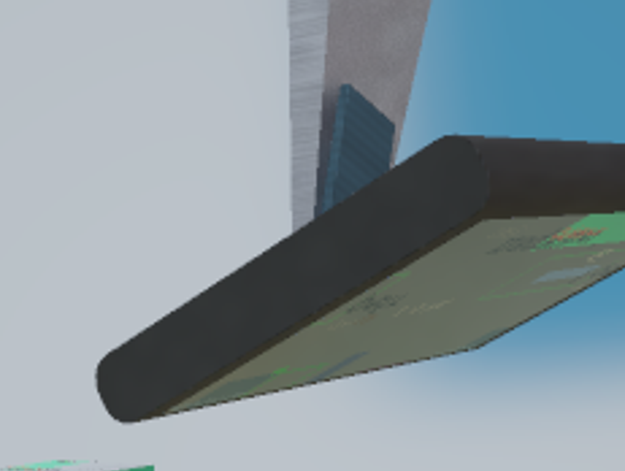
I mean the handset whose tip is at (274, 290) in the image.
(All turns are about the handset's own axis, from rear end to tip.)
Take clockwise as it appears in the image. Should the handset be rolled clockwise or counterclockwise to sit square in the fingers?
clockwise
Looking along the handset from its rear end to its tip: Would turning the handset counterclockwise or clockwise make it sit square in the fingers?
counterclockwise
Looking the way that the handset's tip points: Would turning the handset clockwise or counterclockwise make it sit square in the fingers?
counterclockwise
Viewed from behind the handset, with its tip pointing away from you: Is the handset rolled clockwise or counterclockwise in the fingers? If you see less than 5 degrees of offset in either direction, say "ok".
clockwise
